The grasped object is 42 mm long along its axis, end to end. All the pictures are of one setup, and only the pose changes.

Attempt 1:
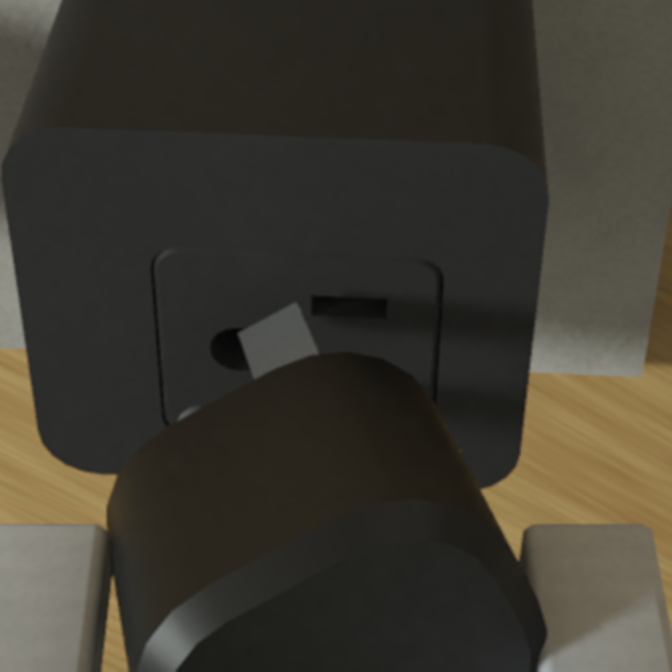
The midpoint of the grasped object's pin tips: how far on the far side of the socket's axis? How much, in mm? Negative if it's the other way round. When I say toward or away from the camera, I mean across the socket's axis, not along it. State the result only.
+0.5
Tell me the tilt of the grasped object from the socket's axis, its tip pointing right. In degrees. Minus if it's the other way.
-14
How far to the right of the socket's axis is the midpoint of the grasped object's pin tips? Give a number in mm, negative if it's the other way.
-3.9
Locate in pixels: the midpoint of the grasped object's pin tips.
(252, 394)

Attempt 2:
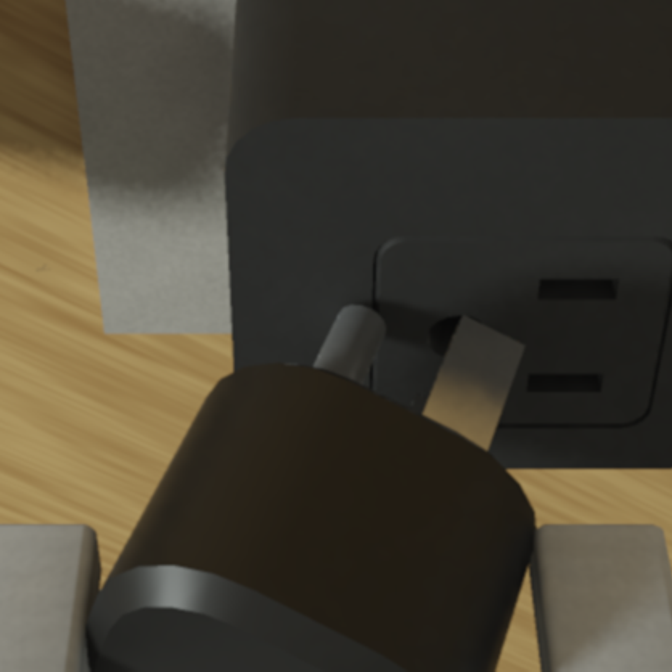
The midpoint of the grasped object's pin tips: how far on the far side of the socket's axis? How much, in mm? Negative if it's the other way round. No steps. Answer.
-2.5
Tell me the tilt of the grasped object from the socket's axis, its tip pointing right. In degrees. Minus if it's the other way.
+20
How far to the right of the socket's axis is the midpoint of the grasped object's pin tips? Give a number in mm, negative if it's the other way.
-9.5
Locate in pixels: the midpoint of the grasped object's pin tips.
(419, 347)

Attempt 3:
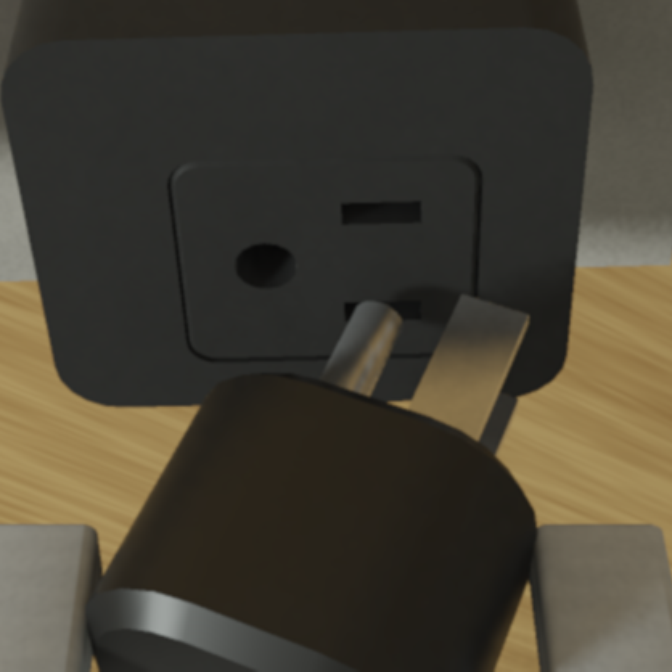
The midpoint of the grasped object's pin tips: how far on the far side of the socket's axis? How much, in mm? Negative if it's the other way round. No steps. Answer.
+4.7
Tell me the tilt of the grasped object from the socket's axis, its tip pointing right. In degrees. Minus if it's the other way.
+24
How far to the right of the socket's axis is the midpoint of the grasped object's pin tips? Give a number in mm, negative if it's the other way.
+10.2
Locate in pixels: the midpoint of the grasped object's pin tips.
(439, 333)

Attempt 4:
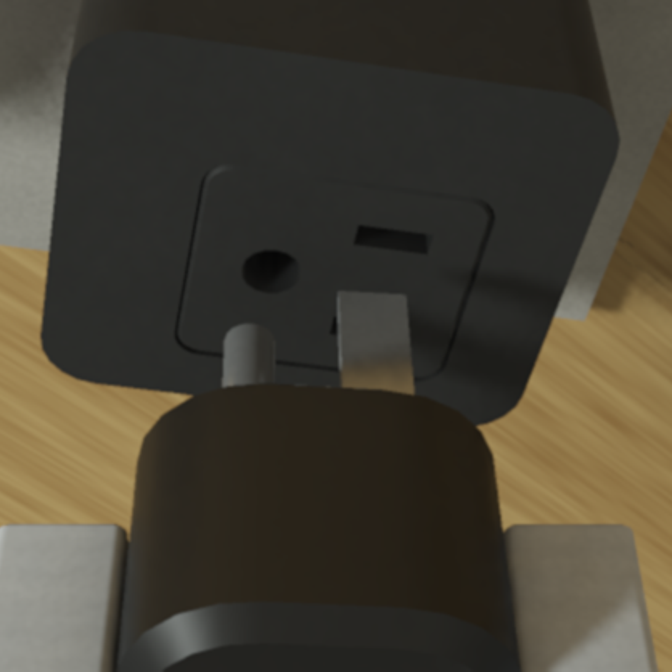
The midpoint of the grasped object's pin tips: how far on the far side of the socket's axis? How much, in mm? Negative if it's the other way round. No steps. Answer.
+0.7
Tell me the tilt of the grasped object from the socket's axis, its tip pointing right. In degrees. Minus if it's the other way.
-1
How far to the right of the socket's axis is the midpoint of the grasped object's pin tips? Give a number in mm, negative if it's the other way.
-1.8
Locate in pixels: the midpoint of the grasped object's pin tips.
(311, 341)

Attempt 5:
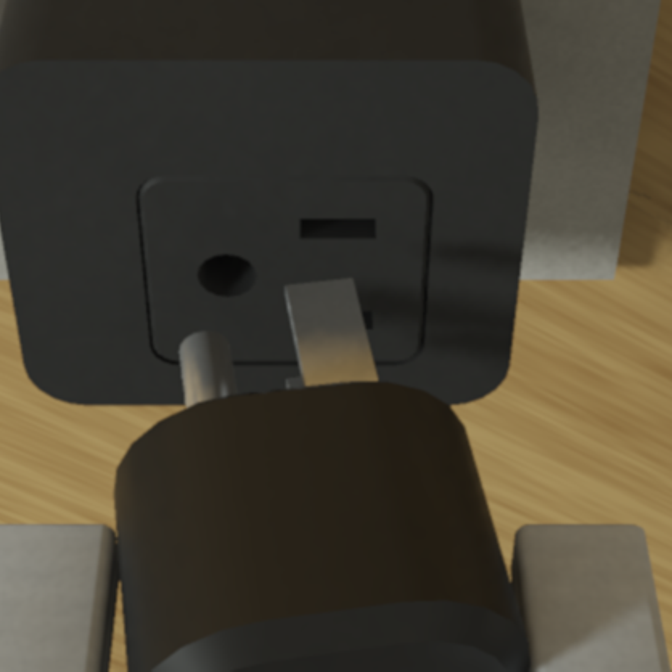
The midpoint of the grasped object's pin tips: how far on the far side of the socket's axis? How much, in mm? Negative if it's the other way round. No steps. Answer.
-0.2
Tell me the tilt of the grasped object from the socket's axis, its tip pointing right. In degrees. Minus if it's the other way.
-9
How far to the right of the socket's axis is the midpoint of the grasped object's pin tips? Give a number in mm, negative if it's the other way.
-1.8
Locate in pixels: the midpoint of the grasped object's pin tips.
(265, 338)

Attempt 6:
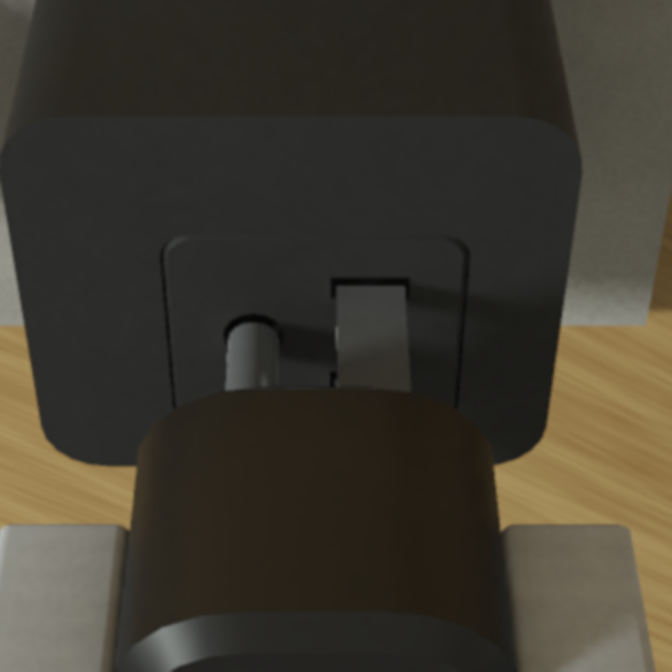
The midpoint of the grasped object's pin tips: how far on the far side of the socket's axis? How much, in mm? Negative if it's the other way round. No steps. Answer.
0.0
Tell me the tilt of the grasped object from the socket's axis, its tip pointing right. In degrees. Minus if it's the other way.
0
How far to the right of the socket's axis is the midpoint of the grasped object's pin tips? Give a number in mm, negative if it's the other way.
0.0
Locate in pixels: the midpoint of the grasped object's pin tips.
(315, 336)

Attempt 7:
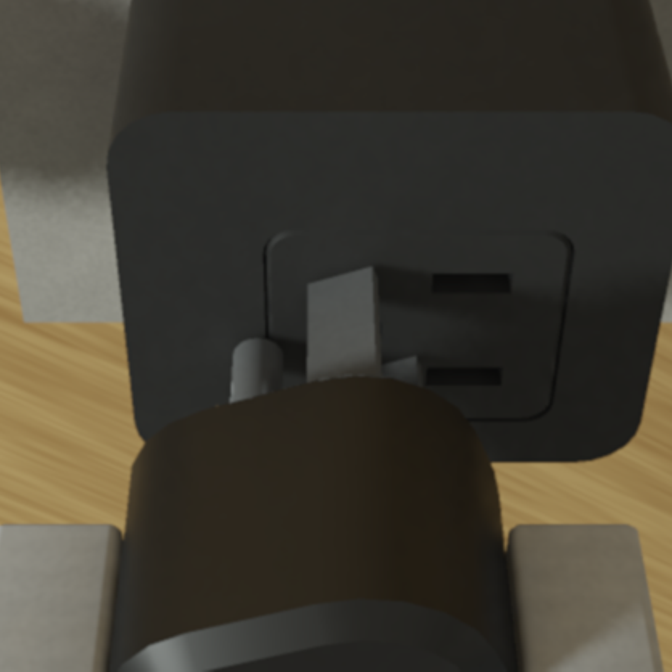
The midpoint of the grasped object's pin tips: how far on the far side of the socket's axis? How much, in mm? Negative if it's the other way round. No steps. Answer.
+0.2
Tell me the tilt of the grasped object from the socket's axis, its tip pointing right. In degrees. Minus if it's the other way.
0
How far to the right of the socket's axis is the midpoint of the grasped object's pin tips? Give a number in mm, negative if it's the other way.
-9.5
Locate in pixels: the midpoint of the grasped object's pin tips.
(315, 336)

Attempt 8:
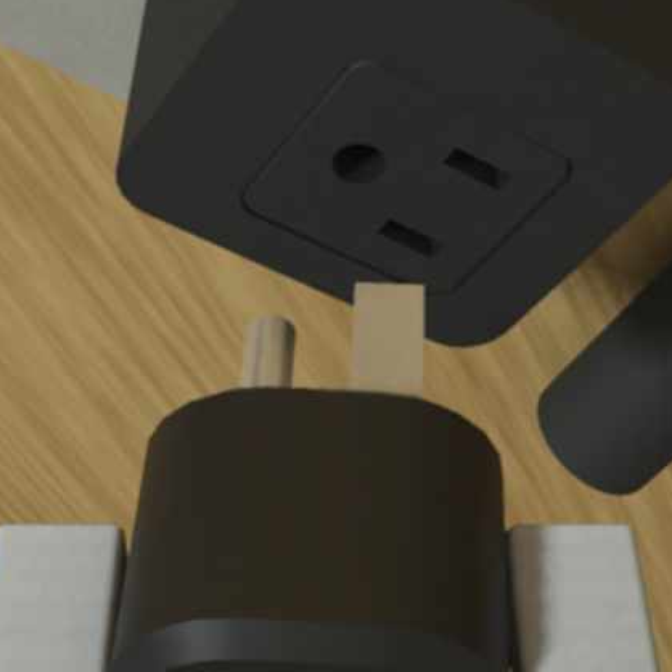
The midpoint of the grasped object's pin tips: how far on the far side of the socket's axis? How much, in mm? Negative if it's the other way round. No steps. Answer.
-4.7
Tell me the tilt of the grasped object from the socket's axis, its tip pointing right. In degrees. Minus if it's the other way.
+1
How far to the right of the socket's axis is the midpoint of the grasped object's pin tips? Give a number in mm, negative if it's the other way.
-7.1
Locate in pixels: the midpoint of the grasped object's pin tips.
(333, 330)
